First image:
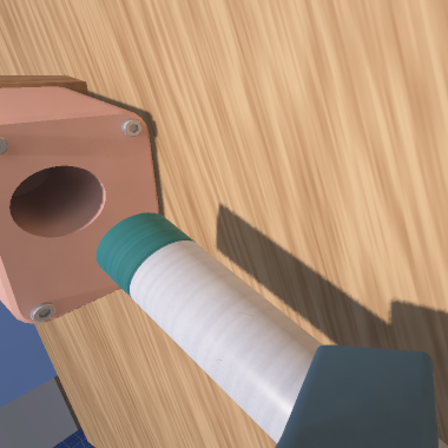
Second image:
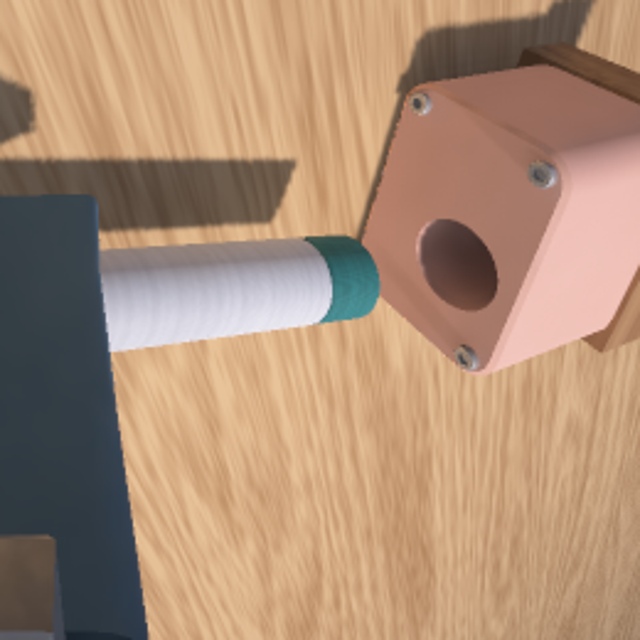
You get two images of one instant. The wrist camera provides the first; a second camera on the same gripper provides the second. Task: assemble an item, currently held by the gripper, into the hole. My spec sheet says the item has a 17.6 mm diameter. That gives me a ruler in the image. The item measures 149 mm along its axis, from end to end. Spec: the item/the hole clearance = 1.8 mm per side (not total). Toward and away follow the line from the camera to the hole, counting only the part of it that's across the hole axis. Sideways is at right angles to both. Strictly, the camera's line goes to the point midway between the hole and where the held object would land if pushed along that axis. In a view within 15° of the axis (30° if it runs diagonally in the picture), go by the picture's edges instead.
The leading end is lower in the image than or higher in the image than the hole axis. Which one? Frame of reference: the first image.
lower
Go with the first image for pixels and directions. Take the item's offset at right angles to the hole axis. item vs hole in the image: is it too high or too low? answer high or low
low
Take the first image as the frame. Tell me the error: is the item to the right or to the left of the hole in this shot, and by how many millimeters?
To the right, 2.8 millimeters
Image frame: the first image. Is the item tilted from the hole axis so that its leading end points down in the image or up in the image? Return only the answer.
up
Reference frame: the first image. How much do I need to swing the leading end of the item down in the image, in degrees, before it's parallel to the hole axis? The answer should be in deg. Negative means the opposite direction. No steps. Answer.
10
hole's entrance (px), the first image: (62, 201)
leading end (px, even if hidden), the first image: (134, 240)
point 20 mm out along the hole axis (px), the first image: (98, 226)
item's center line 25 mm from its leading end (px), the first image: (196, 296)
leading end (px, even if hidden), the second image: (349, 275)
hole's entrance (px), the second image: (454, 264)
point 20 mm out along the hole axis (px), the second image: (391, 283)
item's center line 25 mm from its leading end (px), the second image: (262, 284)
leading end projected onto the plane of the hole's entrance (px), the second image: (445, 248)
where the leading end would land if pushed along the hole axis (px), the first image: (78, 204)
